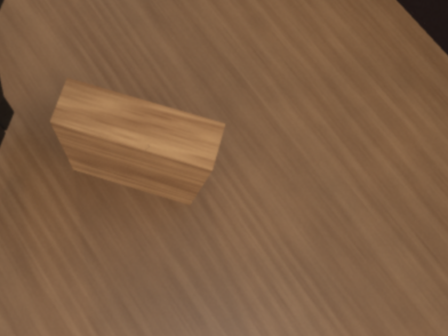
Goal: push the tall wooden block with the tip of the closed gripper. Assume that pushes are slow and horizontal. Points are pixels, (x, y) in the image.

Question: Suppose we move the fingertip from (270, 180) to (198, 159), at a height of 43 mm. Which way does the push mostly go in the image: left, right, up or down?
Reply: left

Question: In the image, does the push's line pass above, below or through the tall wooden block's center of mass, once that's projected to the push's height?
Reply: Through it

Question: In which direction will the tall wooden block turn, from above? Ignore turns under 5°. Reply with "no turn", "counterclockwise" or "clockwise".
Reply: no turn
